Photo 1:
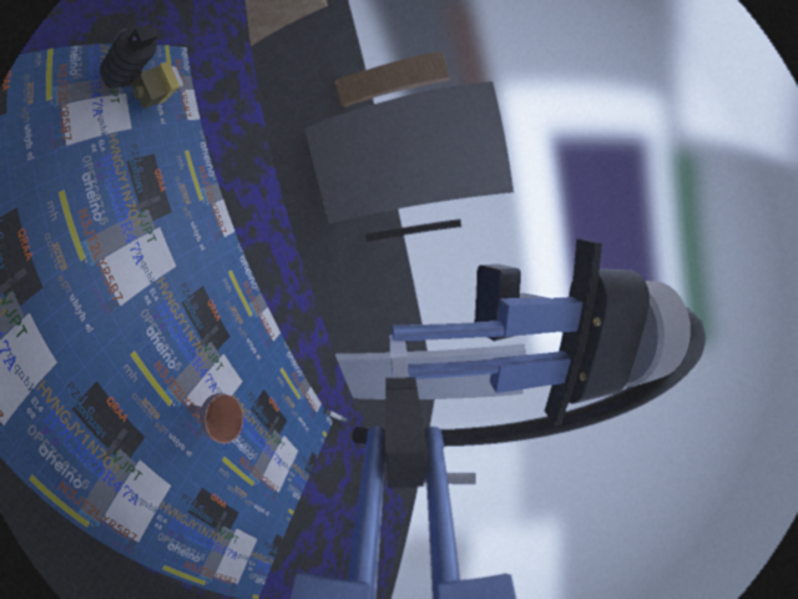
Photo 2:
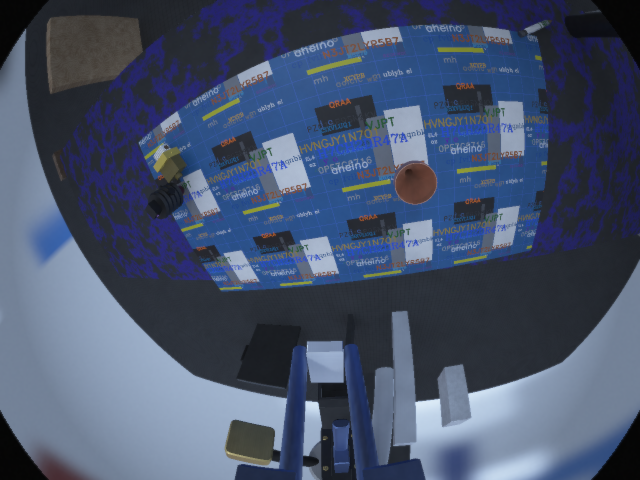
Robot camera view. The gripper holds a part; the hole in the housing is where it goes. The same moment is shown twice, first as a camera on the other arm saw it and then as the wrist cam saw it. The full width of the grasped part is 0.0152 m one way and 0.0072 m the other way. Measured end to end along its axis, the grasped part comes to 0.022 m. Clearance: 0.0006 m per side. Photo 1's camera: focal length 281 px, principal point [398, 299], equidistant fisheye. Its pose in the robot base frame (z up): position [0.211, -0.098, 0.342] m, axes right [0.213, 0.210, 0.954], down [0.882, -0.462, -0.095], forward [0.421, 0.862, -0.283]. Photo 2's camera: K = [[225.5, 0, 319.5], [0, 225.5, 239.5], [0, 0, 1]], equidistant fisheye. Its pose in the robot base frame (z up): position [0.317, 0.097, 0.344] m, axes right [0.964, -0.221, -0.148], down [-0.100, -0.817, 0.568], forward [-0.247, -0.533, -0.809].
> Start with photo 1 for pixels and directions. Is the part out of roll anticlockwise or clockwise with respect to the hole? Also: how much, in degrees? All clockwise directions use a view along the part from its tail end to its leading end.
3 deg clockwise

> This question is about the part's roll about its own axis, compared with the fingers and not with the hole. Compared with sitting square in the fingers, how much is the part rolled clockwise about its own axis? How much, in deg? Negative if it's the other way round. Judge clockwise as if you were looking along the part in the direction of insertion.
3

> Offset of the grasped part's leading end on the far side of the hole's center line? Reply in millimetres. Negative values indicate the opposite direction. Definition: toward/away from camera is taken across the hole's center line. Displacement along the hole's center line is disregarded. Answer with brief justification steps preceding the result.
Photo 1: leading end at [399, 371], hole at [400, 396]
Photo 2: leading end at [327, 377], hole at [337, 390]
Let g be the gap along the axis, d the offset away from photo 1's camera, and s the offset to the right in photo 1
s ≈ 0.4 mm
In photo 1 it looks 11.3 mm out along the axis: 0.62 g - 0.78 d = 11.3
In photo 2 it looks -4.4 mm across the axis (right is positive): 1.0 d - 0.02 s = -4.4
Solving: g = 12.7 mm, d = -4.4 mm
So: -4.4
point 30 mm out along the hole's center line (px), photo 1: [398, 359]
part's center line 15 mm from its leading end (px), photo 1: [398, 354]
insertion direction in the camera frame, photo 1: [0.04, 0.32, -0.95]
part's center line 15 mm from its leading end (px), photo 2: [325, 357]
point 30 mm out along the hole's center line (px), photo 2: [335, 353]
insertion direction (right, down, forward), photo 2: [0.07, 0.95, 0.31]
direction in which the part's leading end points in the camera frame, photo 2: [0.07, 0.95, 0.31]
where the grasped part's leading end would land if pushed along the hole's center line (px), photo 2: [328, 391]
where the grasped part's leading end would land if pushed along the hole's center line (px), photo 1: [401, 387]
